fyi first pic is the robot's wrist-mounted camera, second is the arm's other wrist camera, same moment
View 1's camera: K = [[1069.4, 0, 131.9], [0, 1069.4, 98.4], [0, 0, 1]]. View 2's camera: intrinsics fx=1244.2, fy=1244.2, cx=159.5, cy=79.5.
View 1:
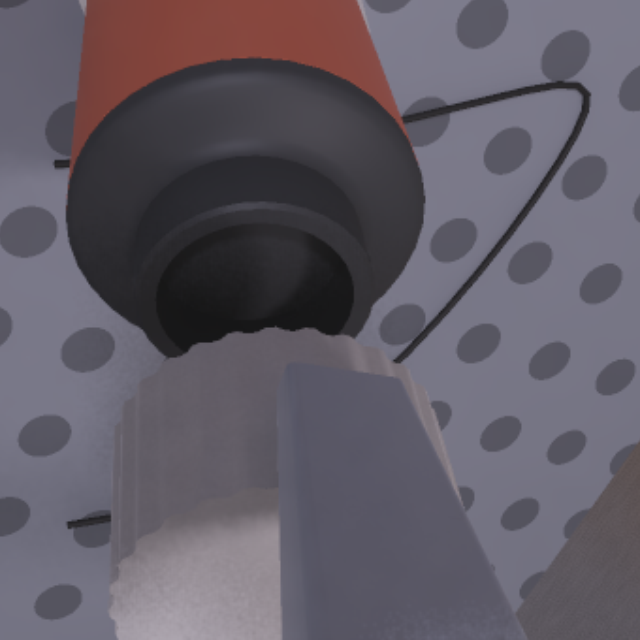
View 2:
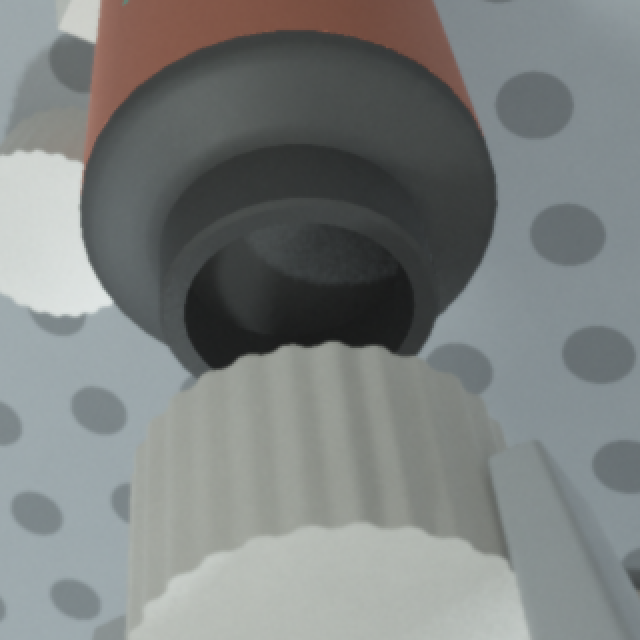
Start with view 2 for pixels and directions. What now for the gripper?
It's lined up and straight, so push it straight on.
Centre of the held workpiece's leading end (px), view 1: [274, 445]
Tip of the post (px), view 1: [254, 301]
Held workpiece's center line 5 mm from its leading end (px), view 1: [277, 475]
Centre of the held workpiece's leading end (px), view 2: [319, 481]
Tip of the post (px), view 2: [298, 313]
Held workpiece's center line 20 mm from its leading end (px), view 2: [337, 631]
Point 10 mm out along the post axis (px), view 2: [305, 364]
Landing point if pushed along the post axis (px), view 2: [298, 312]
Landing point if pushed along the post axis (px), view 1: [255, 301]
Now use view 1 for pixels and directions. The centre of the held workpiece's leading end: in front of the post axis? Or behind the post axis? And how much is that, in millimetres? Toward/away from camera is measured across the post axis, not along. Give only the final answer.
0.0 mm
